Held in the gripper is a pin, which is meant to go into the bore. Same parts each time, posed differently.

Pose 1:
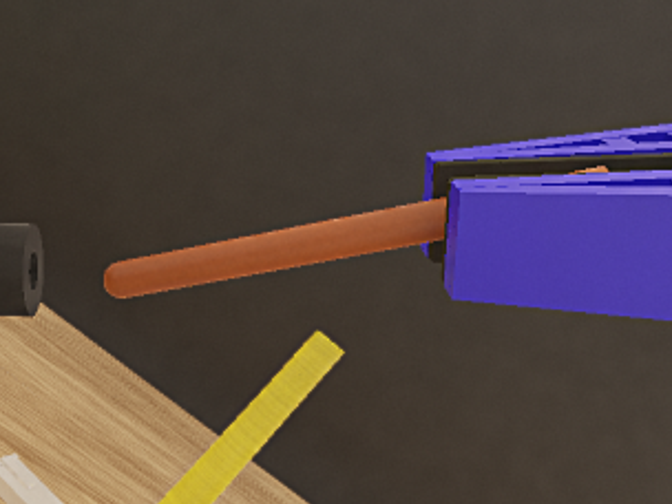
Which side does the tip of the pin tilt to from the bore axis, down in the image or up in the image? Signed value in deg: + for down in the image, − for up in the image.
11
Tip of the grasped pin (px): (104, 283)

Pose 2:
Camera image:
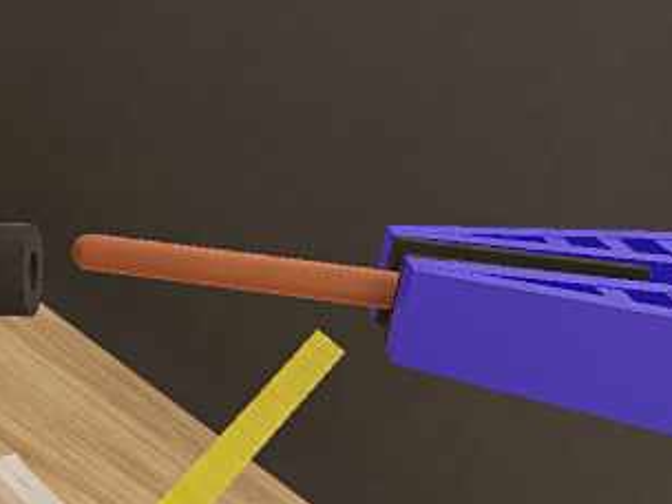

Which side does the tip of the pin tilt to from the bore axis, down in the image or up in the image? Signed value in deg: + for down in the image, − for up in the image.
-6
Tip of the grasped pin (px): (72, 249)

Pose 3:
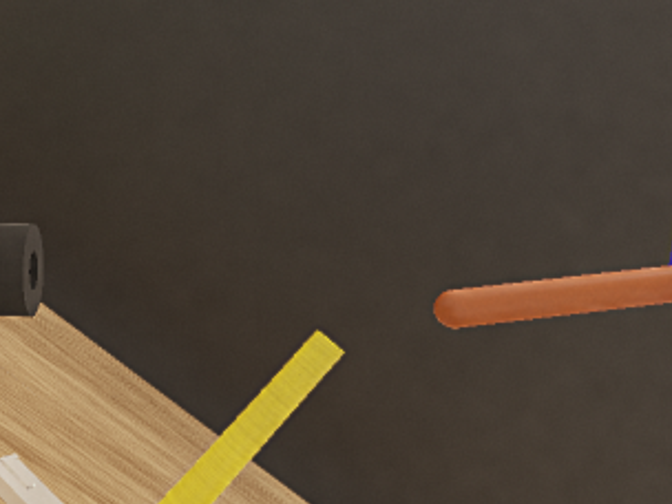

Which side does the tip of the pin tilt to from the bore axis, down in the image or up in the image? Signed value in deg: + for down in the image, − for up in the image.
7
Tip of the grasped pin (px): (437, 310)

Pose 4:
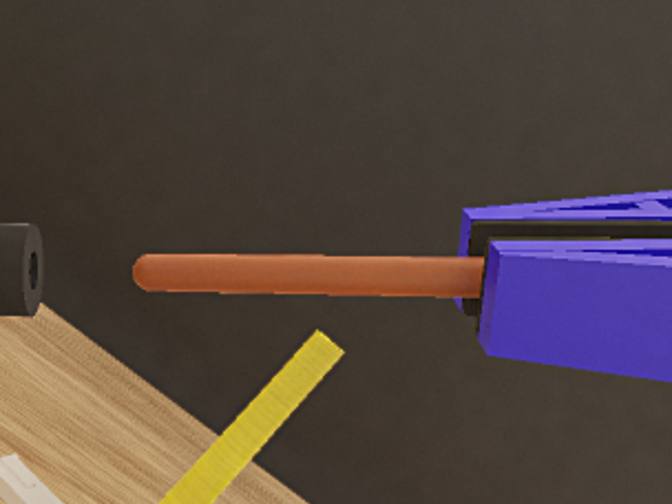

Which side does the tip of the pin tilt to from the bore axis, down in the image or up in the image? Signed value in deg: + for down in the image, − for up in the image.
0
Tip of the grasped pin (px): (133, 271)

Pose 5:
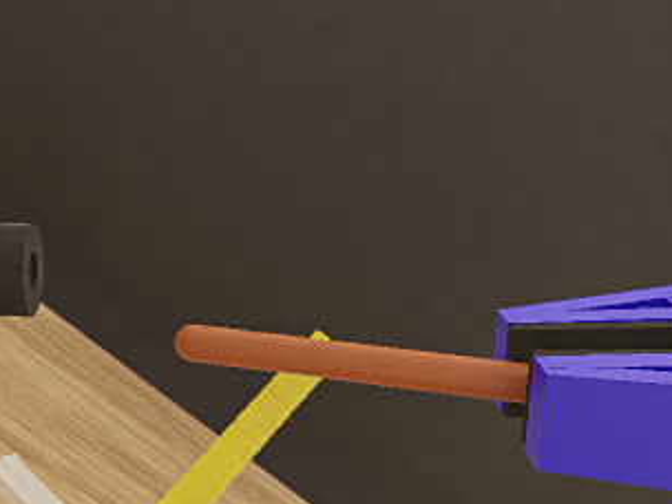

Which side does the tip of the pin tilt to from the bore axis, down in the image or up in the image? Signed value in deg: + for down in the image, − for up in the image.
-5
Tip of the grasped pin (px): (175, 340)

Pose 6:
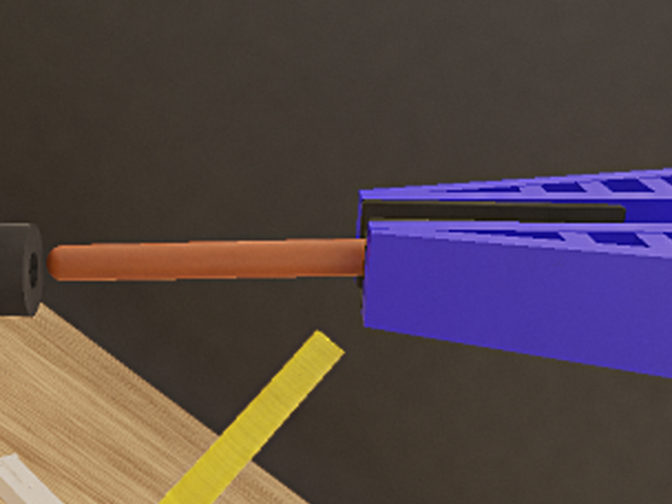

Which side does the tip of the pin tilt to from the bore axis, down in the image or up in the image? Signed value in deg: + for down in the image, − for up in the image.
2
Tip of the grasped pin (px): (46, 263)

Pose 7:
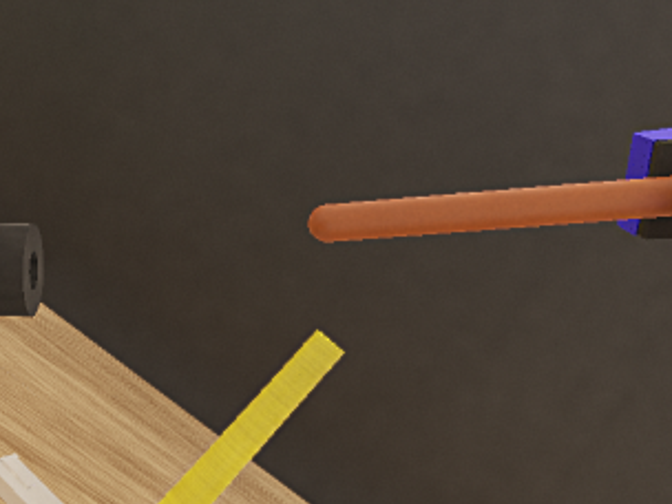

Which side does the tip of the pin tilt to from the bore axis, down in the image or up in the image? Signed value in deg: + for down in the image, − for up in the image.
5
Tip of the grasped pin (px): (308, 224)

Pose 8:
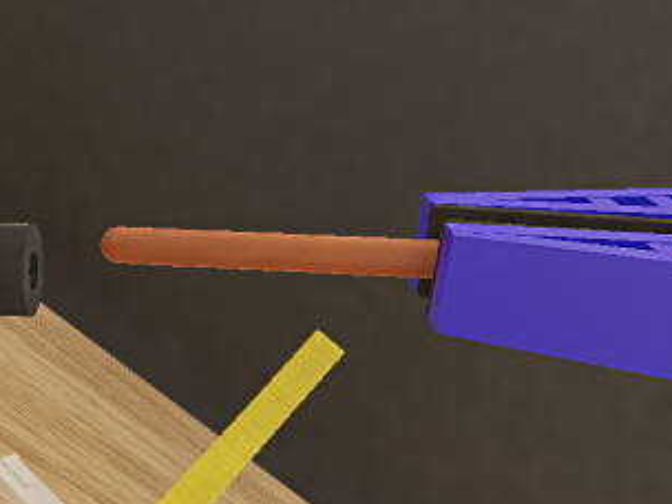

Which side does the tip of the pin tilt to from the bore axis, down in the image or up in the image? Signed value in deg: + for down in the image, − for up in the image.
-2
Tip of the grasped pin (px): (101, 244)
